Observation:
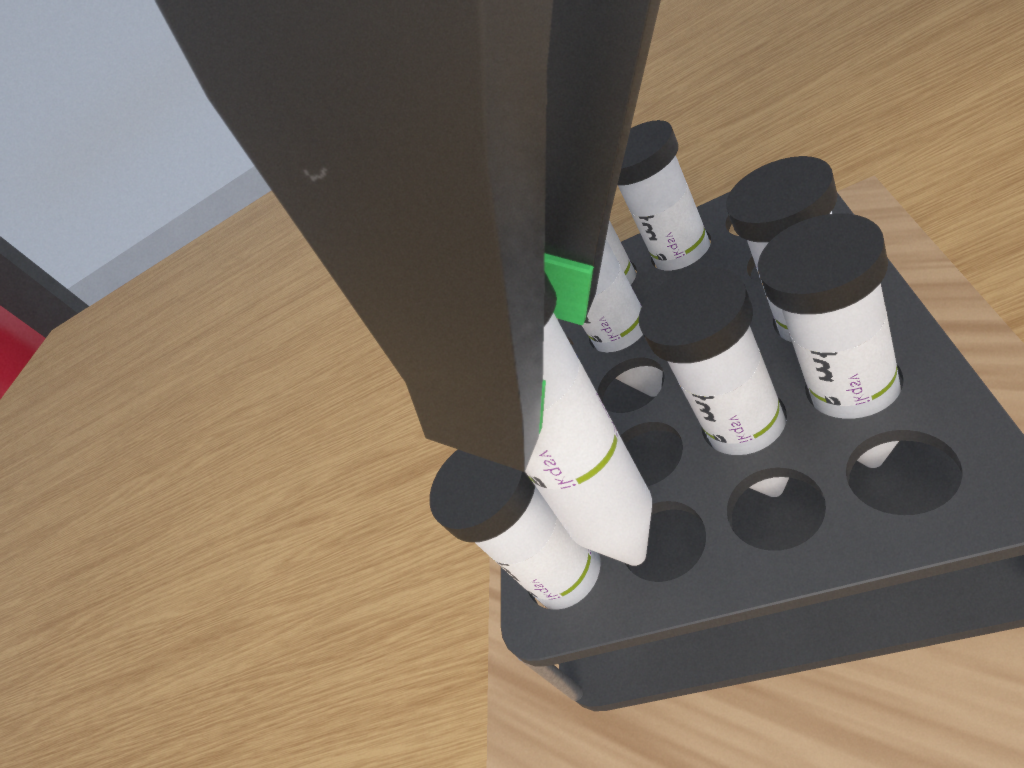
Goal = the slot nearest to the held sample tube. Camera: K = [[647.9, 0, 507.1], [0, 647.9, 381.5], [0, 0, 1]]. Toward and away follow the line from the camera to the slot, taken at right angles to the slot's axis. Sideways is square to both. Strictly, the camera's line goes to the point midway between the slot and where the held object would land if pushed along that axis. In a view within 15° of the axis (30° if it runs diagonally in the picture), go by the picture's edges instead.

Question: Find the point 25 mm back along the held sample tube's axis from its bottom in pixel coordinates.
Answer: (601, 500)
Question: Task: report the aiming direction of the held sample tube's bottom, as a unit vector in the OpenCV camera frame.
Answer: [0.45, 0.70, 0.55]
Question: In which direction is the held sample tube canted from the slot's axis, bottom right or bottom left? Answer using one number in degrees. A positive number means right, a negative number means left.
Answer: -5
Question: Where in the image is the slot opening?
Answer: (661, 539)
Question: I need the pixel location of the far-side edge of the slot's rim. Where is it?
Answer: (639, 511)
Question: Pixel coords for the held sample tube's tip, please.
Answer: (635, 556)
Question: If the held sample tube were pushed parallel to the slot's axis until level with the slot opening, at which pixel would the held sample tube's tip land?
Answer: (647, 570)
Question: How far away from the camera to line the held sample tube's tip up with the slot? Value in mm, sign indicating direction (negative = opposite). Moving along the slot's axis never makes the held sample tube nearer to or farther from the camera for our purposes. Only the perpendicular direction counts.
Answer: 4.9
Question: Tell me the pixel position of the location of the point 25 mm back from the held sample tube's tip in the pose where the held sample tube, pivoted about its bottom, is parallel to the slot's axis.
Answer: (598, 509)
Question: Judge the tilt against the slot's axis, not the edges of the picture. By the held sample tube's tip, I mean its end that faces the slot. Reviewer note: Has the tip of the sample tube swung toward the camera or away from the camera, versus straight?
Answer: The tip has swung 4° toward the camera.
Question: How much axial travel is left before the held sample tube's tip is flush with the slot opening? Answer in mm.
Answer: 8.6 mm
